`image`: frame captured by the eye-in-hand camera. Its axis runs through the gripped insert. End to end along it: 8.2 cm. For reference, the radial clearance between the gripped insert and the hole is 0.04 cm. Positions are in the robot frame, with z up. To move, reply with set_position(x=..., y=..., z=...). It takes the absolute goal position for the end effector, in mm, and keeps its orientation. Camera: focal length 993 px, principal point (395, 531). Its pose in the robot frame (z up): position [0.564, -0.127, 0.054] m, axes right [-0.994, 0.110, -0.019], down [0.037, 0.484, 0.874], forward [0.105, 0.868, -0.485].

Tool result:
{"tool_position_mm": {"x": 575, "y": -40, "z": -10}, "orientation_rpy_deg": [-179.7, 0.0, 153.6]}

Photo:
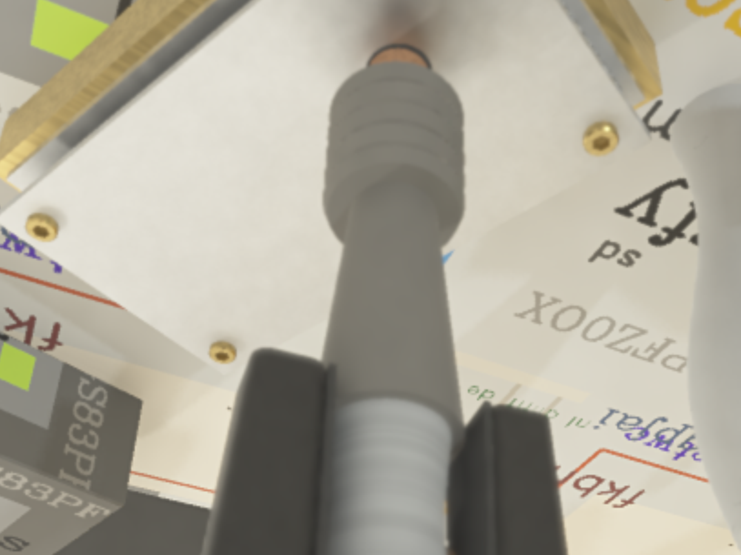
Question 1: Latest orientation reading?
[-179.7, 0.0, 153.6]
